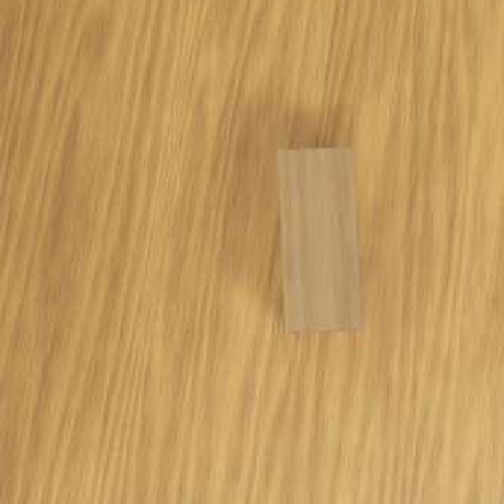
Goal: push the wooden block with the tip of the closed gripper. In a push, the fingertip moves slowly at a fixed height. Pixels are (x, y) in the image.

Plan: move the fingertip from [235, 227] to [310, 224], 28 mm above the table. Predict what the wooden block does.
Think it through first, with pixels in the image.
In the image, it goes mostly right.
The center of mass is at [319, 244].
The push's line passes above the center of mass.
Pushing right, above the center of mass, turns it clockwise.
Answer: It slides, and turns clockwise by about 25° (seen from above).
